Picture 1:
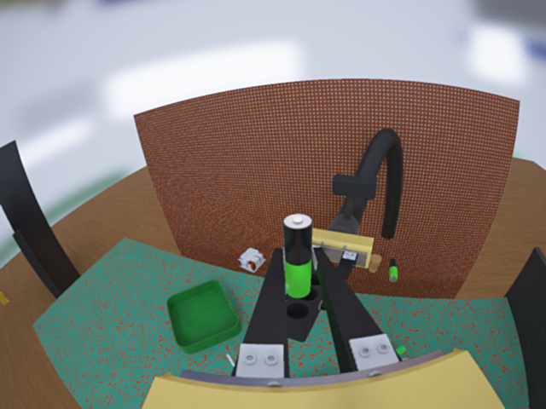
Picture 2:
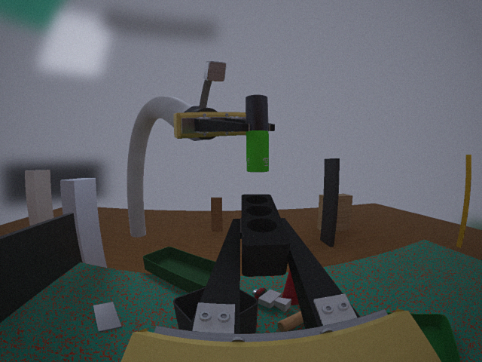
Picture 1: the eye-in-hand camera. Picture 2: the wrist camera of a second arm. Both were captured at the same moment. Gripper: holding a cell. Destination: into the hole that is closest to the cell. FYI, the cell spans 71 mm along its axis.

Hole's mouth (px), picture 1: [297, 310]
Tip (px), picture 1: [298, 289]
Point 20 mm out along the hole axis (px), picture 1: [298, 295]
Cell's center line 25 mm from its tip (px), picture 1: [298, 268]
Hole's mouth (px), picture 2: [256, 199]
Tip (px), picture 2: [257, 171]
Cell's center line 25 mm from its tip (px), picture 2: [257, 144]
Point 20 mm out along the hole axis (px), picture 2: [257, 179]
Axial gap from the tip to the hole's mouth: 0.0280 m
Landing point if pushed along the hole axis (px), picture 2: [257, 199]
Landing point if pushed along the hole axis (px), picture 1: [297, 310]
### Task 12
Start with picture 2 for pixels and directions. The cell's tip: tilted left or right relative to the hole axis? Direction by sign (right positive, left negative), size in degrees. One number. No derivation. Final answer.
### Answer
+1
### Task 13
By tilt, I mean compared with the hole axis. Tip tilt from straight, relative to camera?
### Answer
6° toward the camera.
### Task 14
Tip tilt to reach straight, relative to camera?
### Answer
6° away from the camera.
